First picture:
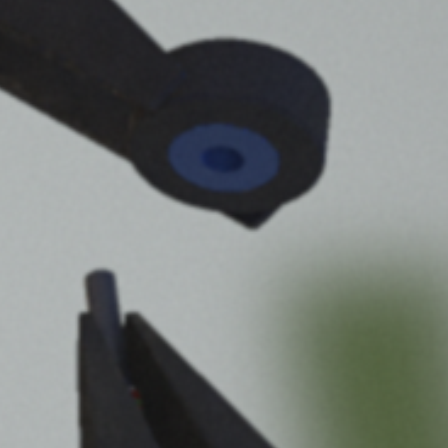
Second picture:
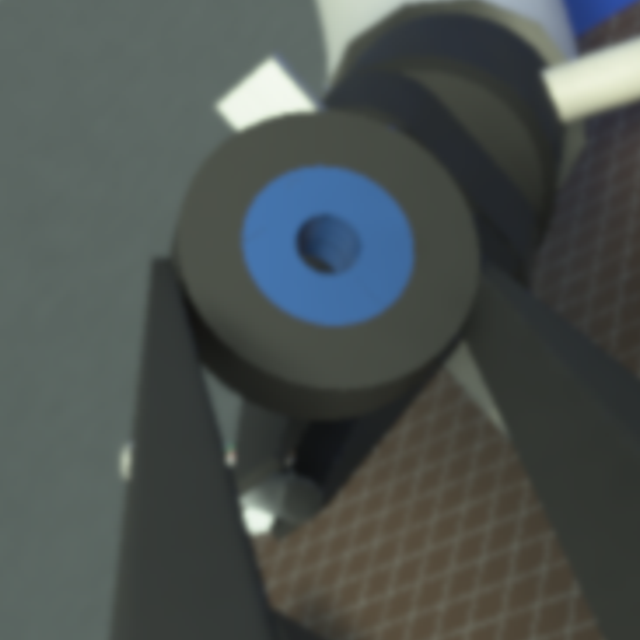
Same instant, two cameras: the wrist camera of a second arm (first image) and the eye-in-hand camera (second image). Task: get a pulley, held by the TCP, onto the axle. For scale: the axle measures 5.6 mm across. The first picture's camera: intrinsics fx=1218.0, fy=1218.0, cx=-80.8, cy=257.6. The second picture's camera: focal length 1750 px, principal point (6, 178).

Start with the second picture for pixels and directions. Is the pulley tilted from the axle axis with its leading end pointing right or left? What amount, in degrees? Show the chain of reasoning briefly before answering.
Leading end at (308, 284)
10 mm back along its center line: (324, 252)
If it were straight, that would be at (330, 278)
The difference has a component of 4.3 px left
At about 8.9 px/mm, that's 4.3 / 8.9 = 0.5 mm
Its tail end leans asin(0.5 / 10) = 3° that way, so its leading end points right
=> 3 deg right
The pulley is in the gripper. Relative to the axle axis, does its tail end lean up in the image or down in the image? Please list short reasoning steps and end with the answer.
Leading end at (308, 284)
10 mm back along its center line: (324, 252)
If it were straight, that would be at (330, 278)
The difference has a component of 26.6 px up in the image
At about 9.02 px/mm, that's 26.6 / 9.02 = 2.9 mm
Its tail end leans asin(2.9 / 10) = 17° that way, so its leading end points down in the image
=> up
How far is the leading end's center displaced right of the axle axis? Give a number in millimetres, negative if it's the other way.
-1.6
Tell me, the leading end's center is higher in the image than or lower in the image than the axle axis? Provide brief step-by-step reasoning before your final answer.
Leading end at (308, 284), axle at (301, 501)
Gap along the axis ≈ 12.9 mm
Pushed straight on, it lands at (283, 290)
Its miss has a component of 210.2 px up in the image
Scale that way ≈ 8.22 px/mm
Offset = 210.2 / 8.22 = 25.6 mm
=> higher
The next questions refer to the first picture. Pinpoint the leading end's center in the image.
(222, 159)
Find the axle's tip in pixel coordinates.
(99, 276)
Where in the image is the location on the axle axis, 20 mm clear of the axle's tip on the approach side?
(88, 191)
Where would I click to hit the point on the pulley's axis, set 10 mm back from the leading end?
(230, 113)
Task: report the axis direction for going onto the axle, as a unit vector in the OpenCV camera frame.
[0.01, 0.77, -0.64]
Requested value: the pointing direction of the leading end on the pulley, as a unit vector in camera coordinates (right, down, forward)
[-0.25, 0.83, -0.49]
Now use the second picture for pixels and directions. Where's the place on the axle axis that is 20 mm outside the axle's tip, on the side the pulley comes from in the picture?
(343, 511)
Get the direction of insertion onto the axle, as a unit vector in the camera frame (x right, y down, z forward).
[-0.07, 0.12, 0.99]
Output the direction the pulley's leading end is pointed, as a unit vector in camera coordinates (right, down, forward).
[-0.02, 0.41, 0.91]
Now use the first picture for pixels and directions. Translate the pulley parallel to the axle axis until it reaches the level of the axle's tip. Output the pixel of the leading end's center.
(236, 216)
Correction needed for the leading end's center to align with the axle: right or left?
left
